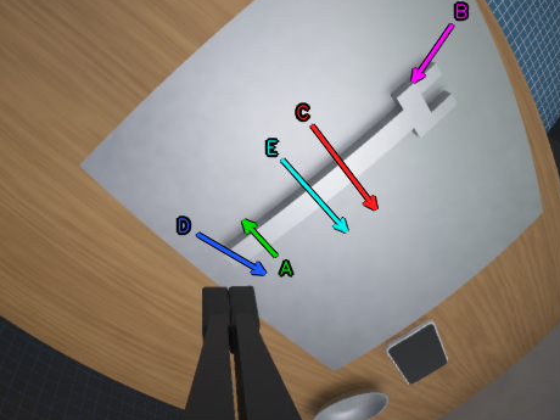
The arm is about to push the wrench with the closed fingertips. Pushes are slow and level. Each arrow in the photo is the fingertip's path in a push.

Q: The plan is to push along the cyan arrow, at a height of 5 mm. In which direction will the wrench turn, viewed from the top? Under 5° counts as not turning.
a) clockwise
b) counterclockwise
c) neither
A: b
